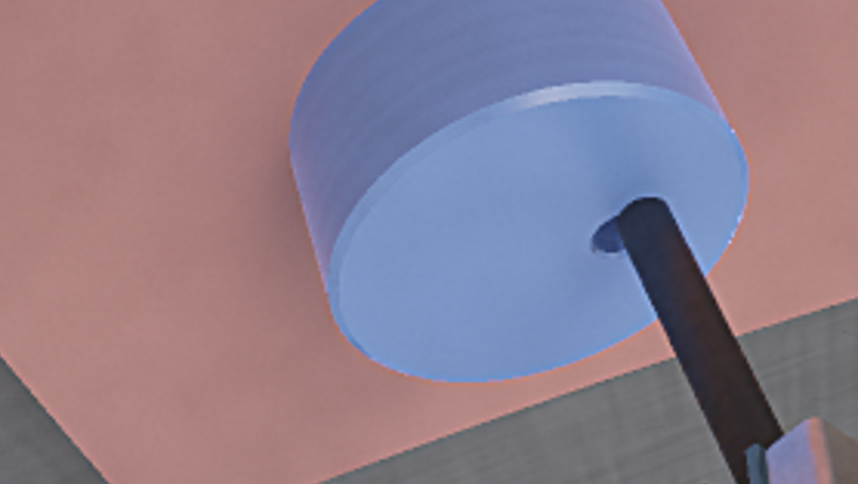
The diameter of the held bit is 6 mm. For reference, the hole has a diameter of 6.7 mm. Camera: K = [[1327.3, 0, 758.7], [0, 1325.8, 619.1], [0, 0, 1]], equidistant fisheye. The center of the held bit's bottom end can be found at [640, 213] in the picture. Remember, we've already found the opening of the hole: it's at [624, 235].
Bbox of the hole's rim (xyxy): [594, 214, 653, 256]
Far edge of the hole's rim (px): [631, 251]
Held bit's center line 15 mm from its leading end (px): [691, 317]
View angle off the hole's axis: 54 deg
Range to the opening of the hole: 14.5 cm
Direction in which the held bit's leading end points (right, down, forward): [-0.38, -0.85, 0.37]
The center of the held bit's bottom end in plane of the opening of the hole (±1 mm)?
Yes
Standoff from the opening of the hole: 1 mm
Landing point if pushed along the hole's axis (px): [638, 209]
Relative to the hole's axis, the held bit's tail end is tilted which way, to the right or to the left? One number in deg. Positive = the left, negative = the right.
-1
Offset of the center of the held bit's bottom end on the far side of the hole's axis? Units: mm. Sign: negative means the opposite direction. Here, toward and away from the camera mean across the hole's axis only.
-3
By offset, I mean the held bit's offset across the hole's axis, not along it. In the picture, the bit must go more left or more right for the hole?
More left
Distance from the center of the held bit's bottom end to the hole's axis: 4 mm
